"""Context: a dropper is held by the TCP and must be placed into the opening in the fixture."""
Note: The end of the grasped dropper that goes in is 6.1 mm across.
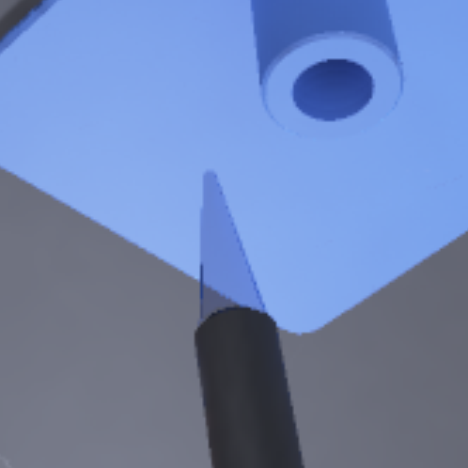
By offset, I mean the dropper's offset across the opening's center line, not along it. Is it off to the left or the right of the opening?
left
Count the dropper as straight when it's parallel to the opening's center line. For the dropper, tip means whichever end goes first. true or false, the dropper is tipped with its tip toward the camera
true
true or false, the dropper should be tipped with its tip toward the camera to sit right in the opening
false
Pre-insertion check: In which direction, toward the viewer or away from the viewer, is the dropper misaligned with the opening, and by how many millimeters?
Away from the viewer, 6 mm
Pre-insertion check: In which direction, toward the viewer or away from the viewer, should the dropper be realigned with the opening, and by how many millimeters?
Toward the viewer, 6 mm
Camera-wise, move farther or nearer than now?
Nearer
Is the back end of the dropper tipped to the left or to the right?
right
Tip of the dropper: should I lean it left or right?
Right.
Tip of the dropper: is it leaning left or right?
Left.
